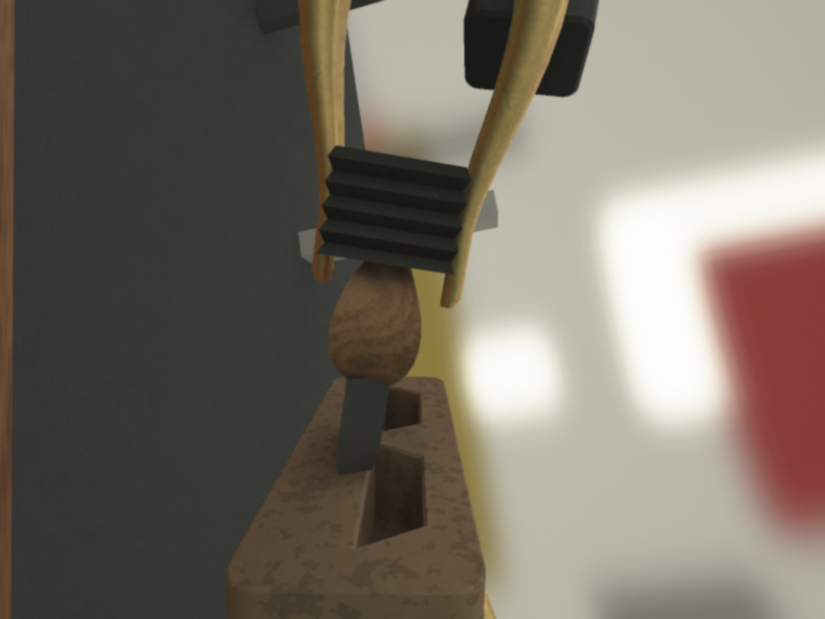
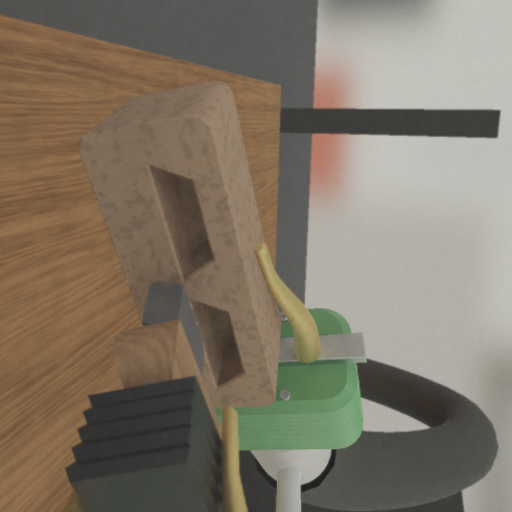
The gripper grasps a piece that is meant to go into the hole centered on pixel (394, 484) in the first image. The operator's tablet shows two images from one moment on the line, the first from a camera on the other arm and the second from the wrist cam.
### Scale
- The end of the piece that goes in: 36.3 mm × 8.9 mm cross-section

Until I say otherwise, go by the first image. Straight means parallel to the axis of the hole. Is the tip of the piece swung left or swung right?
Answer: It's swung left.
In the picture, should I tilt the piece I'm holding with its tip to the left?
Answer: No
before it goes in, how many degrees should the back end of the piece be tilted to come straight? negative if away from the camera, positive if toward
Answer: -3°
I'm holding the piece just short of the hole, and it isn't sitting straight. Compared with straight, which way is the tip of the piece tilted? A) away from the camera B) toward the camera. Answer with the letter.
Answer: A
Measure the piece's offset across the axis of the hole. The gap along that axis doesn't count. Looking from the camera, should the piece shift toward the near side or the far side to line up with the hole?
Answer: Near side
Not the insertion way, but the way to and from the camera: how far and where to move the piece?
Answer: 17.4 mm closer to the camera
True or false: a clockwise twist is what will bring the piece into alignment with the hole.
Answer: True
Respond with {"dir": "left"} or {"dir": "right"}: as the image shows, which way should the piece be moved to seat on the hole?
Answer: {"dir": "right"}
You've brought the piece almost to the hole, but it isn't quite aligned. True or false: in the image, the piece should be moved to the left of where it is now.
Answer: False
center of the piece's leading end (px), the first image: (360, 445)
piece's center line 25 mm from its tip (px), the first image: (374, 349)
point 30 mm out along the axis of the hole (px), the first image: (396, 347)
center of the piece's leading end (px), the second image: (182, 312)
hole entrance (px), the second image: (219, 345)
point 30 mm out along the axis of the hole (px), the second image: (203, 418)
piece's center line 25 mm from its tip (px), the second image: (175, 369)
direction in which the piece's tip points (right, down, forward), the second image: [0.00, -0.46, 0.89]
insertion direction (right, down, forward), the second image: [0.14, -0.44, 0.88]
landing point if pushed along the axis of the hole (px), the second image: (182, 310)
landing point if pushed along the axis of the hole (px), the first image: (360, 450)
